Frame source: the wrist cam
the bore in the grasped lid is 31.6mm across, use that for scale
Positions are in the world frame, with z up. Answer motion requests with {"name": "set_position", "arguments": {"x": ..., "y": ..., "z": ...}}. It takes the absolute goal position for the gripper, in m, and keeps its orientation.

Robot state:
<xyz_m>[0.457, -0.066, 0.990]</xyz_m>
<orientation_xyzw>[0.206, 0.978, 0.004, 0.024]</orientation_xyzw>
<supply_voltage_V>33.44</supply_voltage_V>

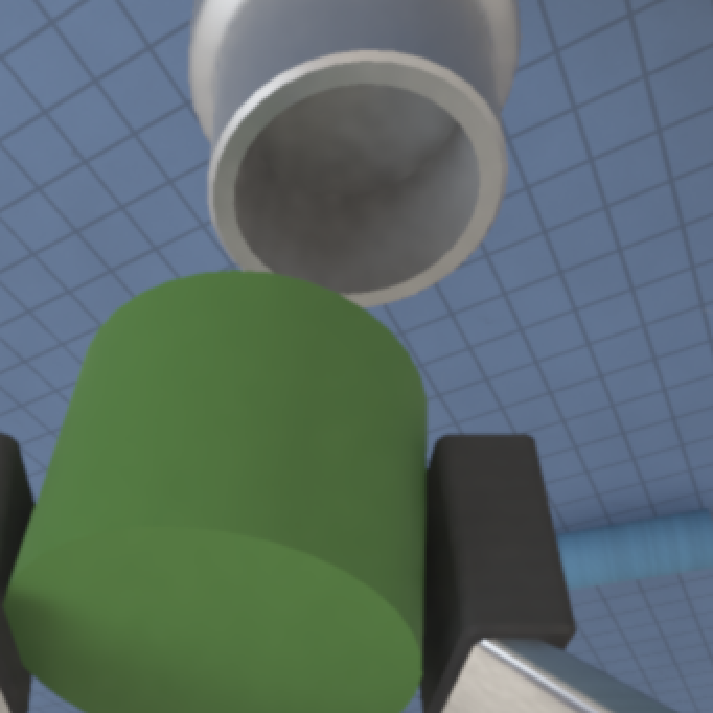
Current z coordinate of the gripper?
0.990 m
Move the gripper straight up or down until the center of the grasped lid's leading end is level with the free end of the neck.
{"name": "set_position", "arguments": {"x": 0.457, "y": -0.066, "z": 0.972}}
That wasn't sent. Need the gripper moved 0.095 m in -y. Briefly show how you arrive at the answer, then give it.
Now at [0.457, -0.066, 0.990]
Move by [0.000, -0.095, 0.000]
x: 0.457 + 0.000 = 0.457
y: -0.066 - 0.095 = -0.161
z: 0.990 + 0.000 = 0.990
Answer: {"name": "set_position", "arguments": {"x": 0.457, "y": -0.161, "z": 0.990}}
